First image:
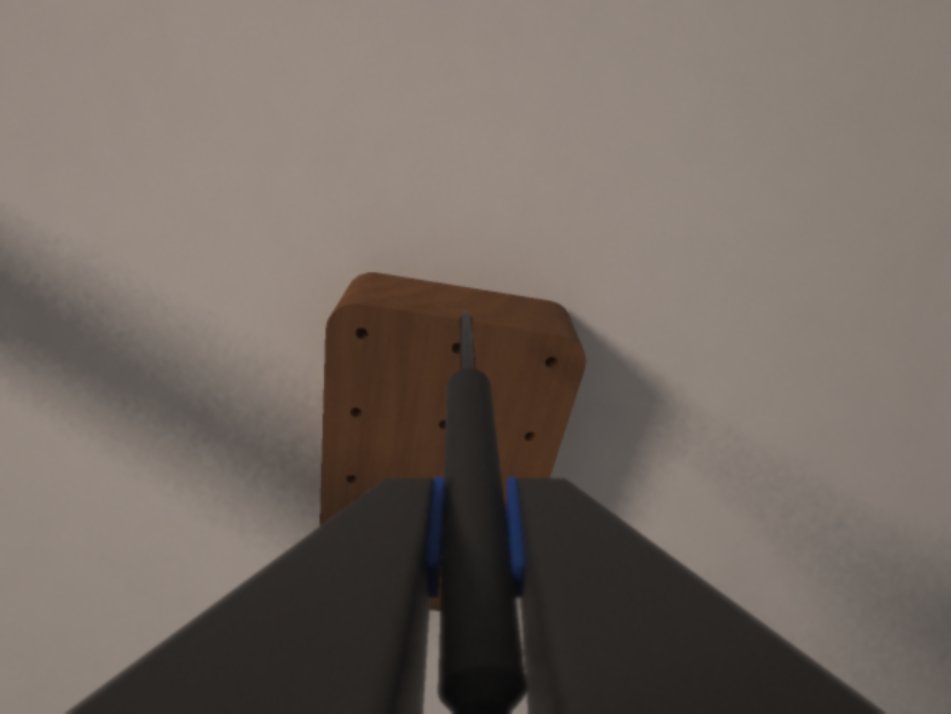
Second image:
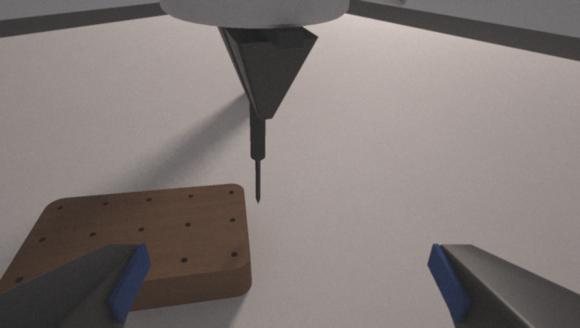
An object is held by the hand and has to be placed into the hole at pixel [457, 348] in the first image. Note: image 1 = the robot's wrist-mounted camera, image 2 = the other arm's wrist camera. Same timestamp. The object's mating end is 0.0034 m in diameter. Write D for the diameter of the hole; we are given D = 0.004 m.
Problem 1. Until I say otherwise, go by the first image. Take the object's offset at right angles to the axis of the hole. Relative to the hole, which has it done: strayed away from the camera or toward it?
toward
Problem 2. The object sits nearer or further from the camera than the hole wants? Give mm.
Nearer, 18 mm.
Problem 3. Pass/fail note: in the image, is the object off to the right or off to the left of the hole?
Off to the right
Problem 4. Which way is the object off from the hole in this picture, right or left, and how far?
Right, 2 mm
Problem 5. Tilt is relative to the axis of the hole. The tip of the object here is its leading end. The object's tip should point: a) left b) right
b
